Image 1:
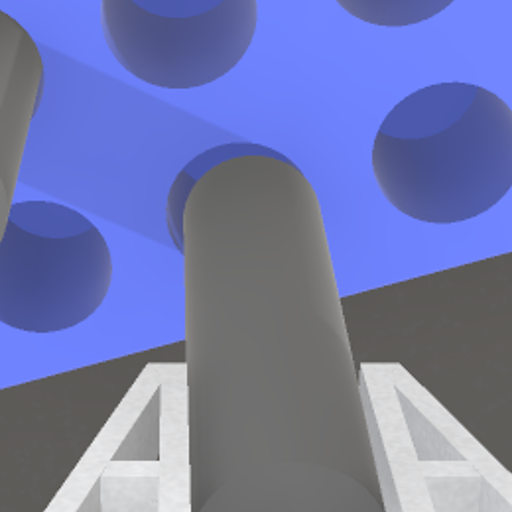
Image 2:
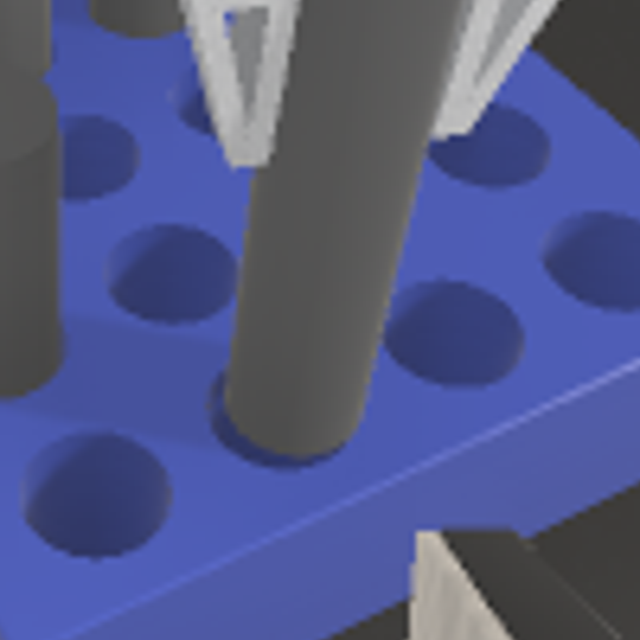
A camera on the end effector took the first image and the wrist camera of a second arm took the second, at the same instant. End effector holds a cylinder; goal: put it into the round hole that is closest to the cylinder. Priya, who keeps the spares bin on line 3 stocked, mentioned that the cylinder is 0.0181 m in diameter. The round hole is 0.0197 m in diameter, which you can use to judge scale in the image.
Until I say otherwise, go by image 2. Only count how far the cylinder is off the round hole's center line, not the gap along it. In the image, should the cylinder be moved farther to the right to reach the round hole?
No
